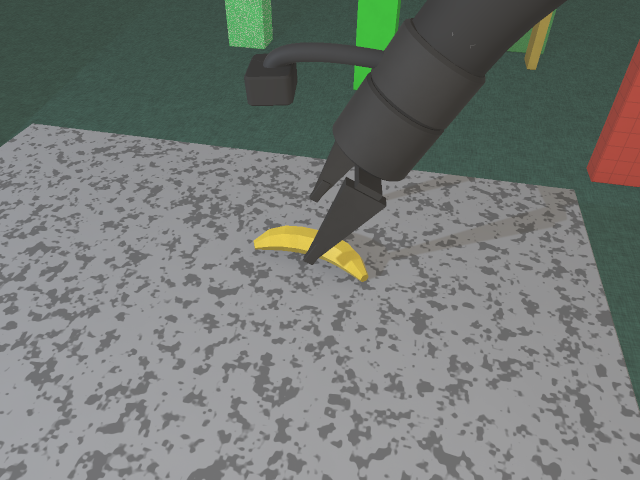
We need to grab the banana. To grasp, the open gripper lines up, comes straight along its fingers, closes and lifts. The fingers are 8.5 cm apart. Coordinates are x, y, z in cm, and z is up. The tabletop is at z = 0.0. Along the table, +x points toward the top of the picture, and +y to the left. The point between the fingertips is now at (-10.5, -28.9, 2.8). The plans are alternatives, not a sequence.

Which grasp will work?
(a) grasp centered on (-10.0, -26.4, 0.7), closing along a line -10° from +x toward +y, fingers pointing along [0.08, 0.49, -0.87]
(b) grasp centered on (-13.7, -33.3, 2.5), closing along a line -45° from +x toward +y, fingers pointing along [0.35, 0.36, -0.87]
(a)
